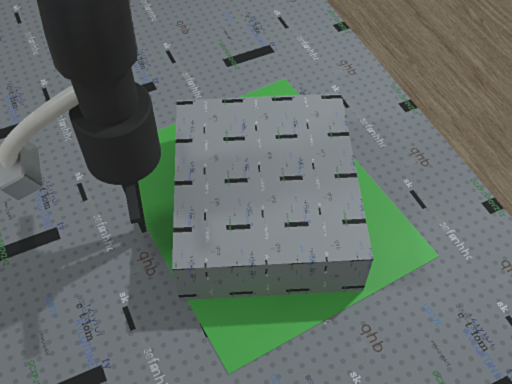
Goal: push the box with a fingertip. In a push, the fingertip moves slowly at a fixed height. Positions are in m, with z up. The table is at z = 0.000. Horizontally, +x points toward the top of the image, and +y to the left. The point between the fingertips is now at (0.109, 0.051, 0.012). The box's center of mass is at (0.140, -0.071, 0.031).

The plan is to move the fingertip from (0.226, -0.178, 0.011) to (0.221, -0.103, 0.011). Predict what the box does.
It slides, and turns counterclockwise by about 15° (seen from above).
